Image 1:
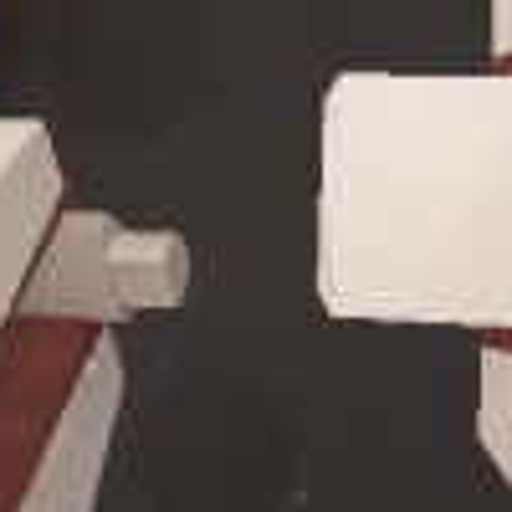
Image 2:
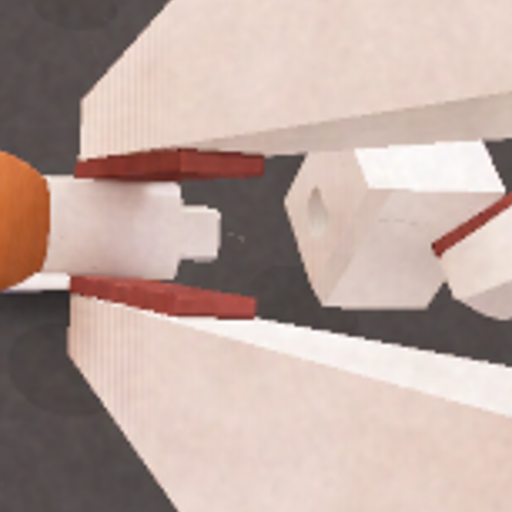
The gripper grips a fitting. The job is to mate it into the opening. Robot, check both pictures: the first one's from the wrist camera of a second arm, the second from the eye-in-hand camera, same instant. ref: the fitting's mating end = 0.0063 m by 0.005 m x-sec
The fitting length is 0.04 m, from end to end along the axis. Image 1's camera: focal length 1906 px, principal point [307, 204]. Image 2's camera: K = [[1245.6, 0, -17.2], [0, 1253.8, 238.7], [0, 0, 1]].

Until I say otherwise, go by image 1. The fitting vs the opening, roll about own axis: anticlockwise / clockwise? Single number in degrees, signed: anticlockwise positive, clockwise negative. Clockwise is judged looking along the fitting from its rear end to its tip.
-41
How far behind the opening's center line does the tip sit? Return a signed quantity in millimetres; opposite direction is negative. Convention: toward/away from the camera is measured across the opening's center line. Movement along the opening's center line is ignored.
-2.3
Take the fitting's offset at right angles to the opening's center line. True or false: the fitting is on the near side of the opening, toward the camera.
True
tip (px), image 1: [176, 271]
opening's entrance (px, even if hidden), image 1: [370, 204]
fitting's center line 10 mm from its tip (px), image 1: [66, 265]
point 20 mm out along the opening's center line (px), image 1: [149, 196]
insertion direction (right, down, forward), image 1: [0.94, 0.04, -0.34]
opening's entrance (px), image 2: [317, 212]
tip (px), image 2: [213, 234]
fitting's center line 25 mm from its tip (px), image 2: [12, 223]
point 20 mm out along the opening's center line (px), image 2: [167, 208]
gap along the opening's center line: 16.2 mm
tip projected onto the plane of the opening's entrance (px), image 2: [338, 237]
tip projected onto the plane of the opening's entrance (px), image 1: [358, 280]
